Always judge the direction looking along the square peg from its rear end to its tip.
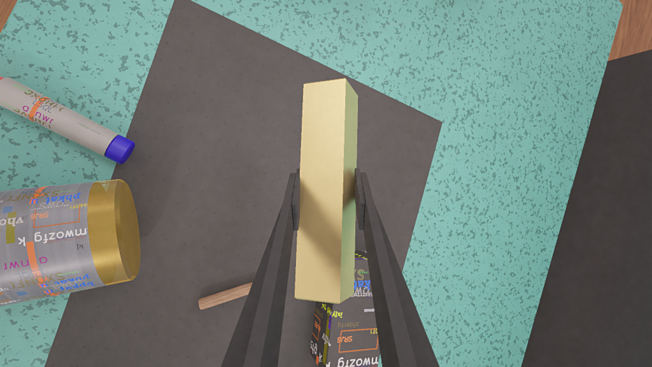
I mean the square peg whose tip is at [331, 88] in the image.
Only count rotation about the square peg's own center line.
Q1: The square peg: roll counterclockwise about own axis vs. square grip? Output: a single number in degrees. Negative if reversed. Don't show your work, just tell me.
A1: 20

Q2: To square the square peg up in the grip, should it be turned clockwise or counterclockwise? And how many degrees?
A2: clockwise, 20°
